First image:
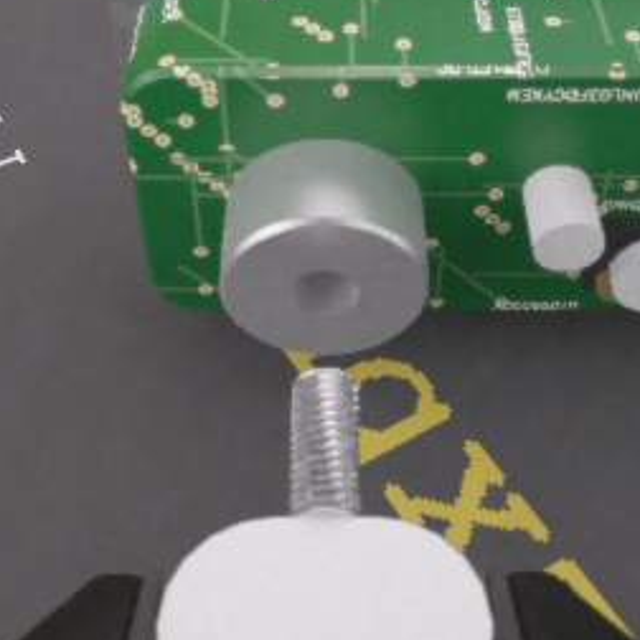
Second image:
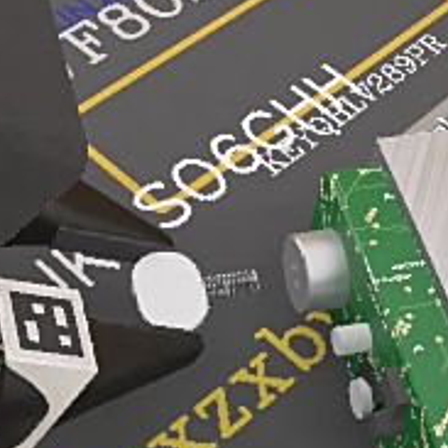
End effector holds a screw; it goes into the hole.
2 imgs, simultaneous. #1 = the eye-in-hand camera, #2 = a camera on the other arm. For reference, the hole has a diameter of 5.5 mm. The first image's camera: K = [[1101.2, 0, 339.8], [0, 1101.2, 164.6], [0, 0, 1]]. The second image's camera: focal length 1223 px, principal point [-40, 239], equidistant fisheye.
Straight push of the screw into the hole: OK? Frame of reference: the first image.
Yes. It's lined up and straight, so slide it straight in.
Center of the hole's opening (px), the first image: [324, 293]
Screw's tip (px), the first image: [324, 386]
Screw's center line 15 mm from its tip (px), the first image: [325, 579]
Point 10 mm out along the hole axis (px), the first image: [324, 398]
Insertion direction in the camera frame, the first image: [-0.01, -0.68, 0.73]
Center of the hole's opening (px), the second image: [295, 274]
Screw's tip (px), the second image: [254, 281]
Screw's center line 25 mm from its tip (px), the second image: [138, 299]
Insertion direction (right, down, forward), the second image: [0.99, -0.14, 0.03]
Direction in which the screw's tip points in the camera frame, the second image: [0.99, -0.14, 0.03]
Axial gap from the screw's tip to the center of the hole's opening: 0.0089 m
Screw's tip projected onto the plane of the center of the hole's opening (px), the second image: [295, 274]
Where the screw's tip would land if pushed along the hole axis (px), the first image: [324, 293]
